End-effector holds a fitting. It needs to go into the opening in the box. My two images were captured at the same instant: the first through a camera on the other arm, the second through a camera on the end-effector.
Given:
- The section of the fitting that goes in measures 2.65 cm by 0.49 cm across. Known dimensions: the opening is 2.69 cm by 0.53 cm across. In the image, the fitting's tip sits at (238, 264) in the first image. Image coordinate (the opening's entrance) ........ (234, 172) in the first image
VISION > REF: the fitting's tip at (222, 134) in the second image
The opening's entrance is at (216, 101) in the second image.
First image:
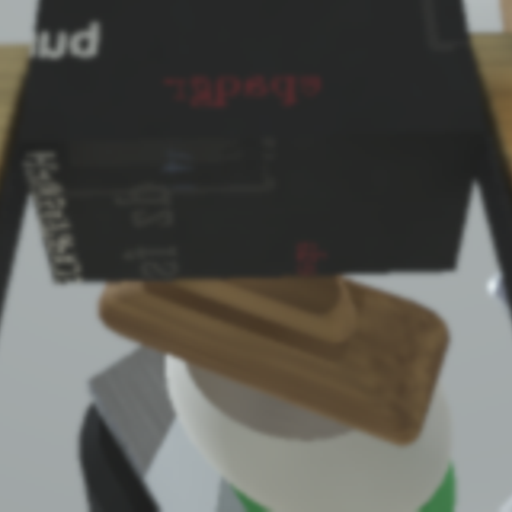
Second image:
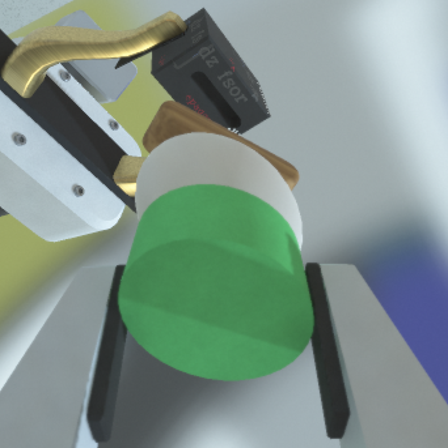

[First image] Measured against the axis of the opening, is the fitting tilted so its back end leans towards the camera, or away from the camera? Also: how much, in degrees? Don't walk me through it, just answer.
0°
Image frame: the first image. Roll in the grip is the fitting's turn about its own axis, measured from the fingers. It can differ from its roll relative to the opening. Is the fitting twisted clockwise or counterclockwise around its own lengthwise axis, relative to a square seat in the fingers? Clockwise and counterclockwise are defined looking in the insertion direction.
clockwise
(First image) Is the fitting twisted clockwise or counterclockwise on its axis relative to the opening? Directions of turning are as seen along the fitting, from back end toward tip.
counterclockwise
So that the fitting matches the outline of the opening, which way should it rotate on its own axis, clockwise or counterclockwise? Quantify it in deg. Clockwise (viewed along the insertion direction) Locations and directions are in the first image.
clockwise, 25°
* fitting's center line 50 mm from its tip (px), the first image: (319, 420)
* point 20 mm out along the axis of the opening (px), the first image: (238, 262)
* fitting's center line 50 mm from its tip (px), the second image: (219, 228)
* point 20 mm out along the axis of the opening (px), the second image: (222, 133)
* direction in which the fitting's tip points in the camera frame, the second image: [0.01, -0.36, 0.93]
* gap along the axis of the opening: 20.3 mm
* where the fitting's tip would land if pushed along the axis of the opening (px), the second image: (216, 101)
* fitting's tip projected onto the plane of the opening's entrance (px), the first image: (234, 172)
